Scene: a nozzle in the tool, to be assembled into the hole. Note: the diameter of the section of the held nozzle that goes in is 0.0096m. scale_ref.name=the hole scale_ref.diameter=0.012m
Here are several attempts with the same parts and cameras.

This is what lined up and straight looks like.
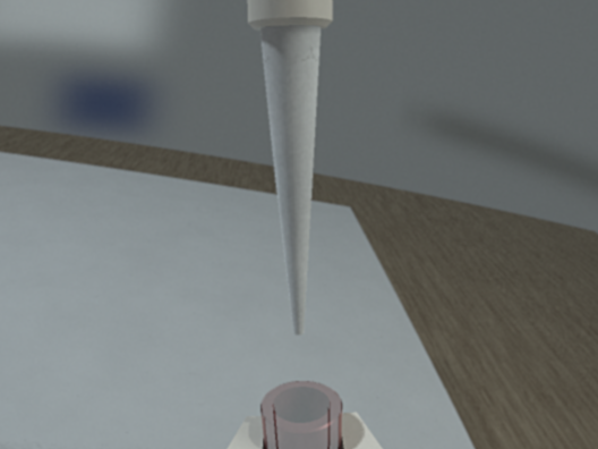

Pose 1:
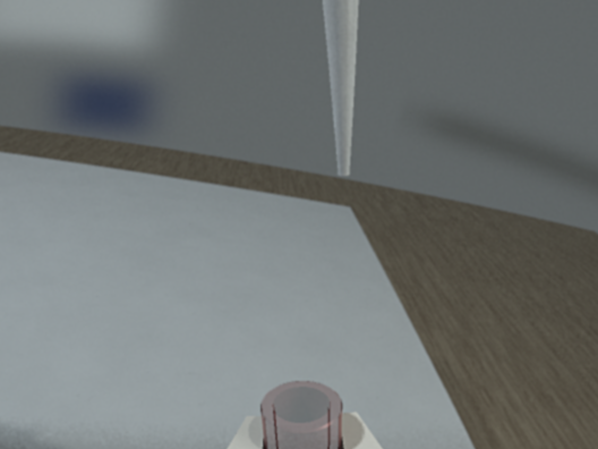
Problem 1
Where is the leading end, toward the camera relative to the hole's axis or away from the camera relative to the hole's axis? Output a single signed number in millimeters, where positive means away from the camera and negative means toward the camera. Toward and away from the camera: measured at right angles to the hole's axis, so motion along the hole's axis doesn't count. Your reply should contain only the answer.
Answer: 6.3
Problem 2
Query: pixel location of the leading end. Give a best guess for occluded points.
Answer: (343, 175)

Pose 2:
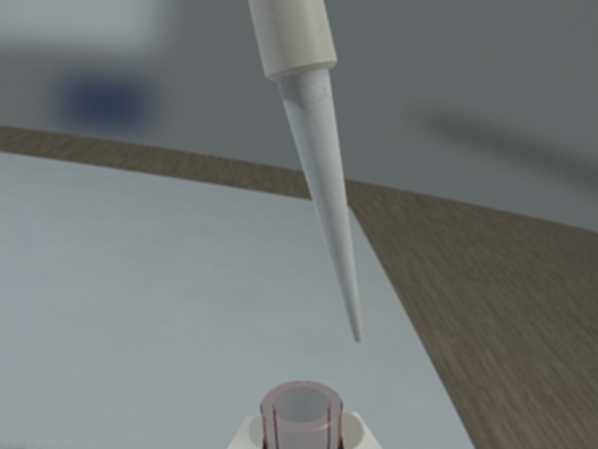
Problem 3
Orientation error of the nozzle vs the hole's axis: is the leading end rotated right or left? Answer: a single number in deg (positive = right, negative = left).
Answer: 11
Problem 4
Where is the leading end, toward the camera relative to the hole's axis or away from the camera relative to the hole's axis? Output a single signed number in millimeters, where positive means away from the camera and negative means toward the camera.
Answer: 7.5
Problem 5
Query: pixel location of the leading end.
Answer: (358, 339)

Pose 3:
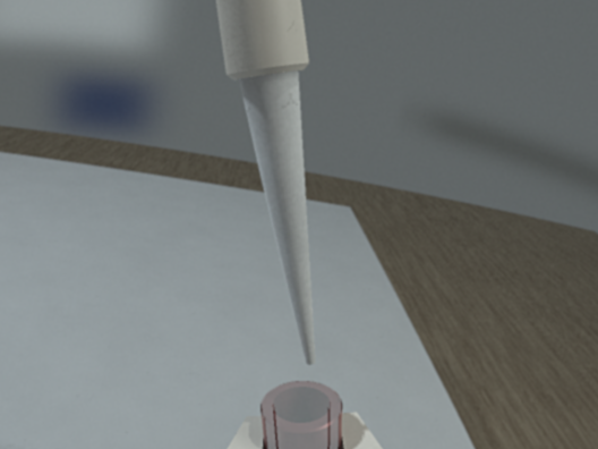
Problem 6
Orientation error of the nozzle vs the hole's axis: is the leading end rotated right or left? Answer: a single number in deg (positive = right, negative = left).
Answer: 6
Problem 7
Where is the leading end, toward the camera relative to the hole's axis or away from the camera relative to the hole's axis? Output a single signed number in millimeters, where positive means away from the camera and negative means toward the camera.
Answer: 0.4
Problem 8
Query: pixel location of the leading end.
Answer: (310, 362)

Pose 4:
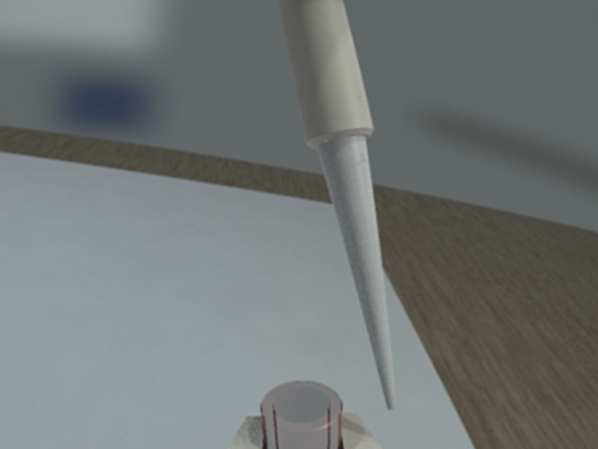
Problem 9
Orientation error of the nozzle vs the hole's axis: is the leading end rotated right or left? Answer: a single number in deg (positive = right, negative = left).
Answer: 12
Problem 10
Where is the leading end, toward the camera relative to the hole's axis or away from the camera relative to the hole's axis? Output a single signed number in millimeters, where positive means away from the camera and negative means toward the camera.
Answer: -1.3
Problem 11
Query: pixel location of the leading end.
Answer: (391, 408)

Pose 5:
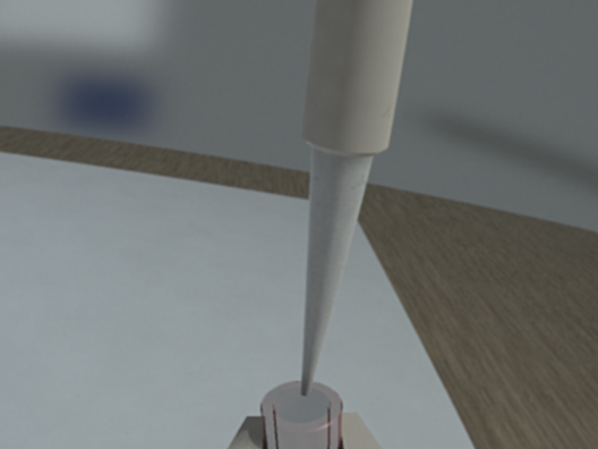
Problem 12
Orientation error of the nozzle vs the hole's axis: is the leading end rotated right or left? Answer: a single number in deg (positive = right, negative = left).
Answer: -7
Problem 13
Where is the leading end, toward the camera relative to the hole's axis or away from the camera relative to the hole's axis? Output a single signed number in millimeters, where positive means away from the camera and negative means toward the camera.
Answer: 2.8
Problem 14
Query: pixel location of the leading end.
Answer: (305, 393)

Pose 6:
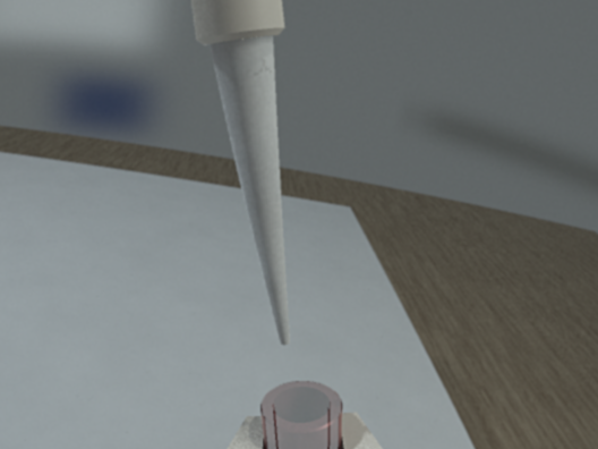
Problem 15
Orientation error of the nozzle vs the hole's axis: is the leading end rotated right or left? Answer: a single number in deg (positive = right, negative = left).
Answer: 5
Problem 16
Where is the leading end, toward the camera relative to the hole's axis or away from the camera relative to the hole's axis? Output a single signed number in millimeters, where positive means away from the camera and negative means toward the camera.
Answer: -0.7
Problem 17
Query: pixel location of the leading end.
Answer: (285, 342)

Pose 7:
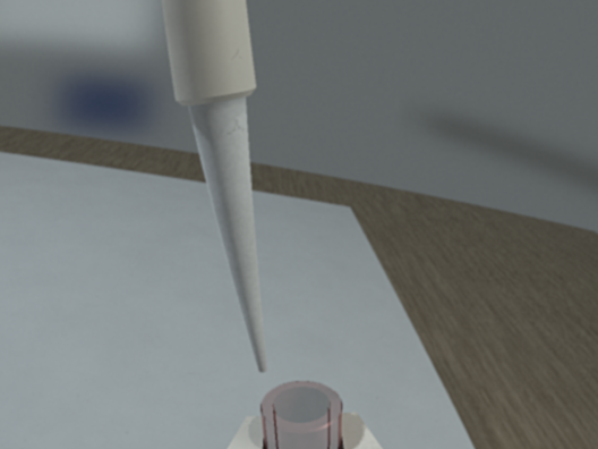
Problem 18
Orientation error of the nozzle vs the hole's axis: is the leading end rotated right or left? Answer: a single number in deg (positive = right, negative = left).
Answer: 5
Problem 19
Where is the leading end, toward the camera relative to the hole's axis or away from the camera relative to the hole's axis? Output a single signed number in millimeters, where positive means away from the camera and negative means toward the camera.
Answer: 3.8
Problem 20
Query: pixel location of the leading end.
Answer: (262, 369)
